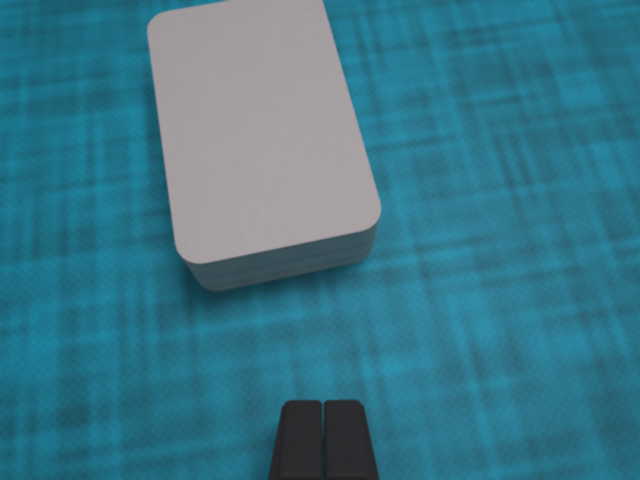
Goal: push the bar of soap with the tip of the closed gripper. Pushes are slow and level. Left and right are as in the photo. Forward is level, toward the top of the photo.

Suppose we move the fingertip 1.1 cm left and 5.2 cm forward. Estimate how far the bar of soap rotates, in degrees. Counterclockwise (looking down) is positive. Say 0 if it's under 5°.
0

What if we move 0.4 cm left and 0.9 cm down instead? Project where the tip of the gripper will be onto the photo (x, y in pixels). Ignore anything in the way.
(308, 429)

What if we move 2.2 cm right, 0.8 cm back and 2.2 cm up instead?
(442, 463)

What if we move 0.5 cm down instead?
(323, 428)
